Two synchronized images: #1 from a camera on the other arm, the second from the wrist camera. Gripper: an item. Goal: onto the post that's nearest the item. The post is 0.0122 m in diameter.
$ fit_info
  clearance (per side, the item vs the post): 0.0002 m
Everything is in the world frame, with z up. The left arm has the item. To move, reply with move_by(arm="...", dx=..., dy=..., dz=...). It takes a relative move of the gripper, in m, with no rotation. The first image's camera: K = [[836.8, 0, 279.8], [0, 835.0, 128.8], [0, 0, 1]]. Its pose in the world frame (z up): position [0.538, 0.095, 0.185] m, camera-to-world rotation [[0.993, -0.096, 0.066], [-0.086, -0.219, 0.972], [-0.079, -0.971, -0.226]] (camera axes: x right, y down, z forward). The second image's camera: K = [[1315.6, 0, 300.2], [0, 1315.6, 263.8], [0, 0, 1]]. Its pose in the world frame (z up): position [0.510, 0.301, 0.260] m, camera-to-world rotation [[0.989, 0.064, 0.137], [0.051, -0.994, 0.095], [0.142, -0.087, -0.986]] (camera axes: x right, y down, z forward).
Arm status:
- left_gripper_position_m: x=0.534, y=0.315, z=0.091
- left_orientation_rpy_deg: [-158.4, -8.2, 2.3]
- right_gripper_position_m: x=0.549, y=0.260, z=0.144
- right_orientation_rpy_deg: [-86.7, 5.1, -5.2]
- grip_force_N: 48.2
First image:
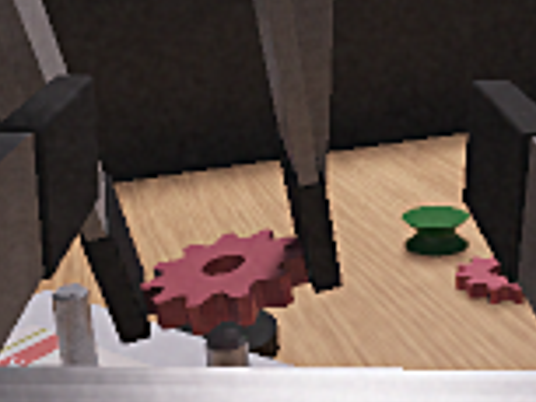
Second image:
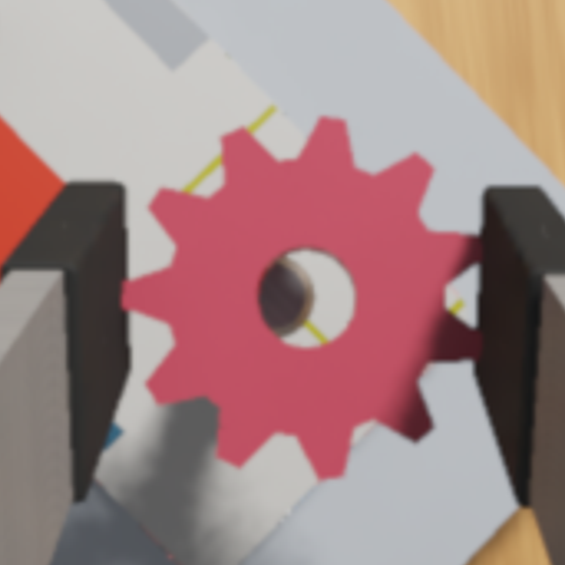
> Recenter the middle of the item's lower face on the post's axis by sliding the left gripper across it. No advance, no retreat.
move_by(arm="left", dx=-0.003, dy=0.001, dz=0.000)
